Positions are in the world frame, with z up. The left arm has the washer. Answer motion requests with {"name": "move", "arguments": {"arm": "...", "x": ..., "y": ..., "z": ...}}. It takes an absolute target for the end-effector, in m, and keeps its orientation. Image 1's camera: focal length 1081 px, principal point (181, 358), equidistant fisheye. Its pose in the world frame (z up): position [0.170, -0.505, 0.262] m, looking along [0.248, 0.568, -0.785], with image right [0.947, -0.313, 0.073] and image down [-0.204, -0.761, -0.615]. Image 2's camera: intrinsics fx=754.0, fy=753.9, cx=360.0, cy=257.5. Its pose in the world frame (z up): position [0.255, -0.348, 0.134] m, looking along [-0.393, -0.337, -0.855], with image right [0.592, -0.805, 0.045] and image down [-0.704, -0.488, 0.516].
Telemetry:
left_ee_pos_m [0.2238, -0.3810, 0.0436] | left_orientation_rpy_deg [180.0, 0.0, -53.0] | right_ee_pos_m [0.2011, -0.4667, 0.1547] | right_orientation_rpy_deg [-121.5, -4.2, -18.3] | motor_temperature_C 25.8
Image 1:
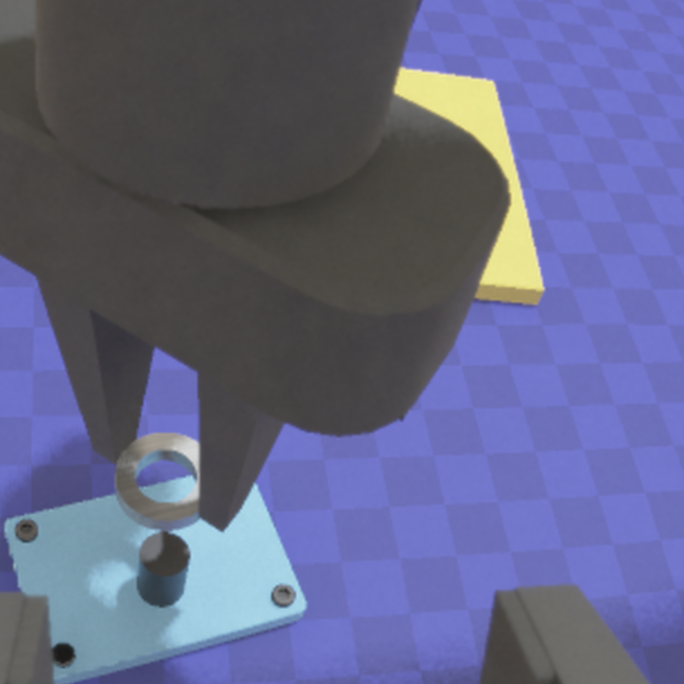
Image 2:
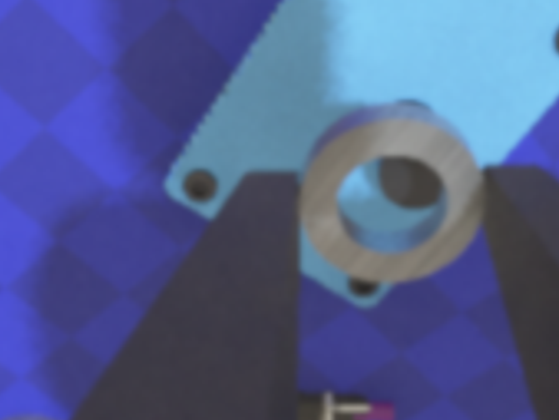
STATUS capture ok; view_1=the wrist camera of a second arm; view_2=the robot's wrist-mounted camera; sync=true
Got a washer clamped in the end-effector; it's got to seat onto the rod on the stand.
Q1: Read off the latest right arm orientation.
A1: [-121.5, -4.2, -18.3]

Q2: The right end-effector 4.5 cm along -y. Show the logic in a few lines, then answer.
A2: Now at [0.2011, -0.4667, 0.1547]
Move by [0.0000, -0.0450, 0.0000]
x: 0.2011 + 0.0000 = 0.2011
y: -0.4667 - 0.0450 = -0.5117
z: 0.1547 + 0.0000 = 0.1547
=> {"name": "move", "arguments": {"arm": "right", "x": 0.2011, "y": -0.5117, "z": 0.1547}}
